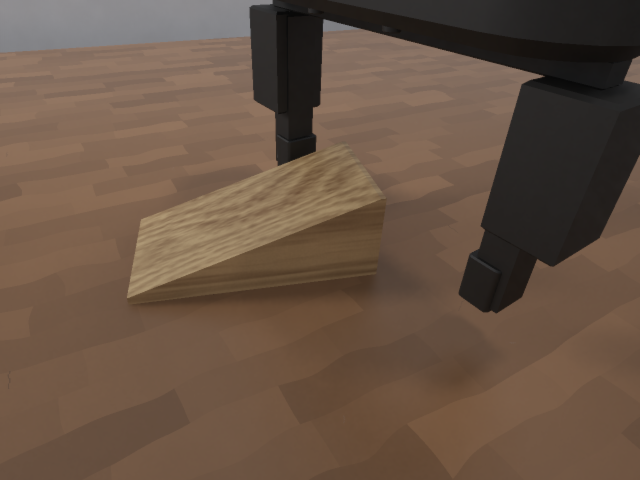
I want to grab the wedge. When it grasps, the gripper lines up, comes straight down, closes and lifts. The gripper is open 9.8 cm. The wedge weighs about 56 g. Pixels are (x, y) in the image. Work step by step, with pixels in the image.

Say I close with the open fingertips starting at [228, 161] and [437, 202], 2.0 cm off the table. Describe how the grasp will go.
Way in: clear.
The fingers overlap it by 1.4 cm from their tips.
They meet a corner or a slope.
That's too steep for friction to hold.
Answer: It slips out as the fingers close.
